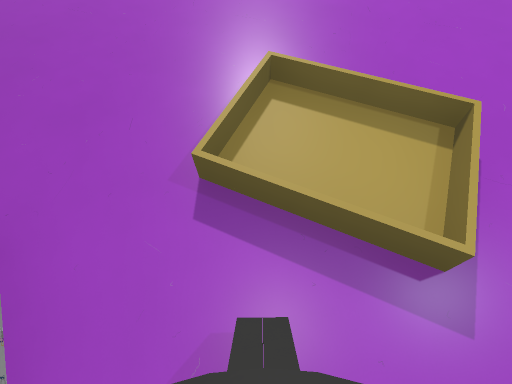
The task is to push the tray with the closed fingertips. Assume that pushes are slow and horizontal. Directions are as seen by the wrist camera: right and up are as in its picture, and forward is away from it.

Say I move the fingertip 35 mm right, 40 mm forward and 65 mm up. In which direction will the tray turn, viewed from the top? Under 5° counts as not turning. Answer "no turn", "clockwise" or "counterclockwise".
no turn

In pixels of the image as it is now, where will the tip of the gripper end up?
[323, 181]

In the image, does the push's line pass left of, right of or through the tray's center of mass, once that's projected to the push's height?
Through it

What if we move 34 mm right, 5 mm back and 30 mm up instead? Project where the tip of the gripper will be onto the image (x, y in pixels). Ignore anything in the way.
[347, 265]
